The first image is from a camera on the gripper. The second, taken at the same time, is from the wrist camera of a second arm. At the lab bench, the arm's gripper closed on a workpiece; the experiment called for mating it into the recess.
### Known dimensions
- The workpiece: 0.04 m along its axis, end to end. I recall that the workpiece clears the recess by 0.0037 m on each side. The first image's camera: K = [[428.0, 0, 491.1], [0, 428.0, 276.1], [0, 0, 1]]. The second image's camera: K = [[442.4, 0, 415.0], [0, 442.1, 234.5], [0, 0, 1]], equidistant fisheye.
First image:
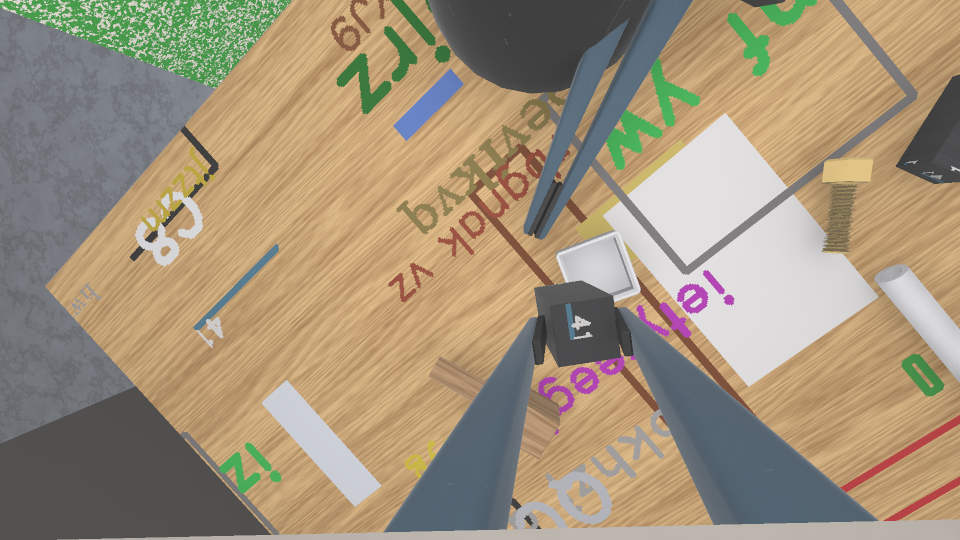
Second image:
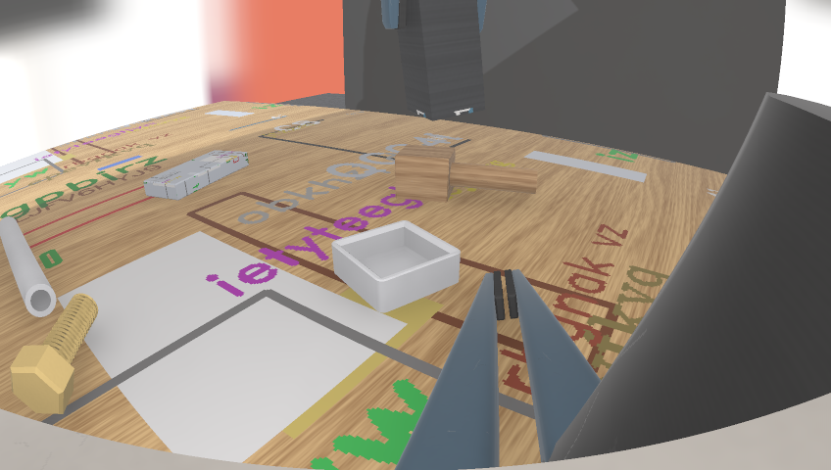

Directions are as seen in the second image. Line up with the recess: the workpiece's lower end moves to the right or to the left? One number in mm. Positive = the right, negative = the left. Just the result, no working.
-15.5
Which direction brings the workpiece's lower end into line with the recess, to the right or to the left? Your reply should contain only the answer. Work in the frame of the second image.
left
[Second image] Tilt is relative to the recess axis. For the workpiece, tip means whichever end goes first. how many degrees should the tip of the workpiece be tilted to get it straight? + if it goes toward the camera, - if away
+5°
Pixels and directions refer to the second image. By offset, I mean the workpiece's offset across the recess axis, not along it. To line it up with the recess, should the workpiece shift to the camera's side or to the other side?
the camera's side
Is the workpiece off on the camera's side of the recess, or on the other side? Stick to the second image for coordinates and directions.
the other side
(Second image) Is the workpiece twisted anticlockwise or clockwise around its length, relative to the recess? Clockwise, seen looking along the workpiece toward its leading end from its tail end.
clockwise
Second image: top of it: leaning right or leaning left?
left
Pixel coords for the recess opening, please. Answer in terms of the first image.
(598, 273)
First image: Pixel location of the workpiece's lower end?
(561, 307)
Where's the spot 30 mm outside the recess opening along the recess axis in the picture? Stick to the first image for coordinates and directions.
(607, 284)
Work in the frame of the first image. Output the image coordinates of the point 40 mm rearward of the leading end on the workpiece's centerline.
(585, 331)
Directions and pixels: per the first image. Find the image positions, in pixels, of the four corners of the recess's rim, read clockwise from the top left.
(562, 257), (615, 237), (634, 289), (581, 307)
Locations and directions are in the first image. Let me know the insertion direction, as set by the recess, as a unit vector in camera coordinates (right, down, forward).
[0.12, -0.15, 0.98]
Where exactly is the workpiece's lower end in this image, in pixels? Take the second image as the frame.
(445, 109)
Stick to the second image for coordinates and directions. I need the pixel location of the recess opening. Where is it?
(394, 246)
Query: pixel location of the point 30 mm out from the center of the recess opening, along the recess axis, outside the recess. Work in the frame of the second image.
(392, 153)
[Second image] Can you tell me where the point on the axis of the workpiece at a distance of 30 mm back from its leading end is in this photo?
(435, 13)
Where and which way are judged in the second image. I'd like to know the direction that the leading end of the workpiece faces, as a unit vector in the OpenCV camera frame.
[0.11, 0.86, 0.50]
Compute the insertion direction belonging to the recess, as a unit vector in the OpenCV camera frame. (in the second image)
[0.00, 0.90, 0.43]
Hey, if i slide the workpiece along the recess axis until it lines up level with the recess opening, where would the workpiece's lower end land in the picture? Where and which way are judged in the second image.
(442, 230)
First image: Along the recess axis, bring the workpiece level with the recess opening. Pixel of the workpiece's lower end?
(557, 288)
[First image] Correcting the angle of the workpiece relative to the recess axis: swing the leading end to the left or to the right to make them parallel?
right
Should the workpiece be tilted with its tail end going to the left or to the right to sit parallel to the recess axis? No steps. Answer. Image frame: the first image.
left
